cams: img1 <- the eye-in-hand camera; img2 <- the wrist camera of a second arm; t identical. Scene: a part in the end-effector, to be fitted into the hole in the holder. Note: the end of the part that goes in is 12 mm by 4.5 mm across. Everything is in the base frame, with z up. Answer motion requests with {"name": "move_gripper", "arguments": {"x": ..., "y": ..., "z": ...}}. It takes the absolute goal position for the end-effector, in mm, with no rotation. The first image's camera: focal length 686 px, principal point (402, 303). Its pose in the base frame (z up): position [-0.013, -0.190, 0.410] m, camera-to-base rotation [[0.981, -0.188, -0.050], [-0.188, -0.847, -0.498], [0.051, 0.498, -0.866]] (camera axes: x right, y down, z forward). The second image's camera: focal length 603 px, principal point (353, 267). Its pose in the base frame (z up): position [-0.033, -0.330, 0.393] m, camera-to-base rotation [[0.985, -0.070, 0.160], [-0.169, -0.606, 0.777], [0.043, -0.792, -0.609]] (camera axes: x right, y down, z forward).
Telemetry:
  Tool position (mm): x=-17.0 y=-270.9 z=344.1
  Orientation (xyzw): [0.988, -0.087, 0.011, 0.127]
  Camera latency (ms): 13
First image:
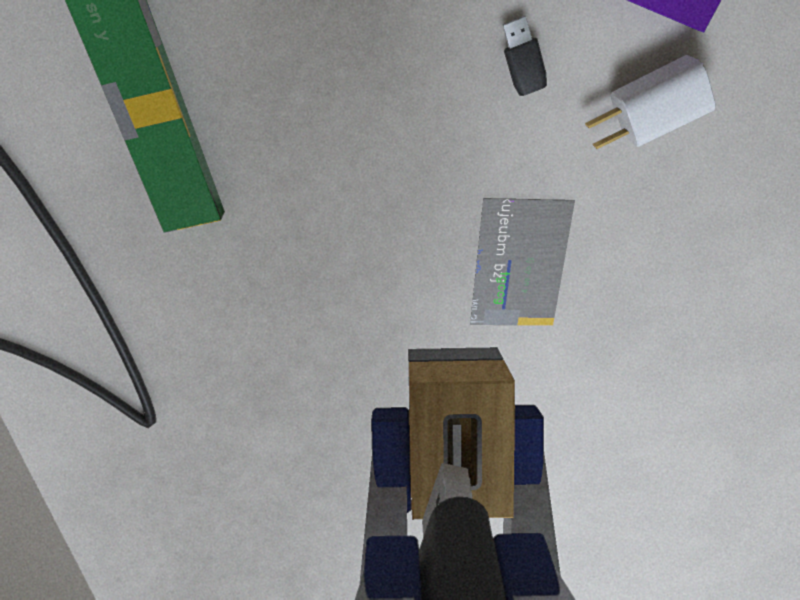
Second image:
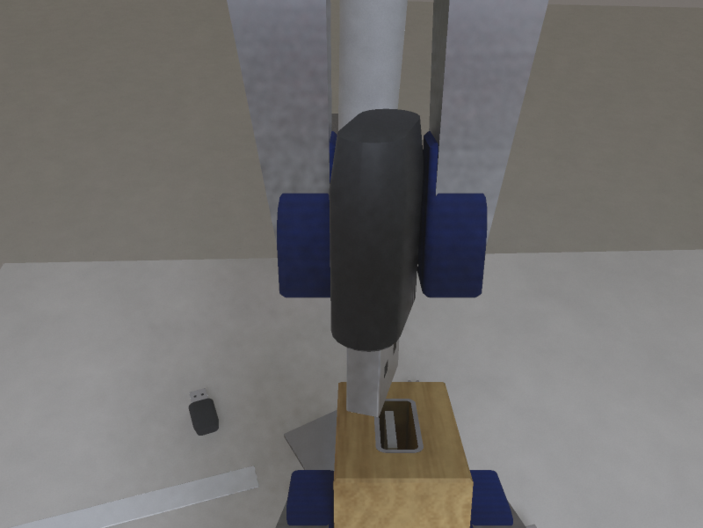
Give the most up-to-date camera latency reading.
13 ms

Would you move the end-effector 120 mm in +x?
{"name": "move_gripper", "arguments": {"x": 103.0, "y": -270.9, "z": 344.1}}
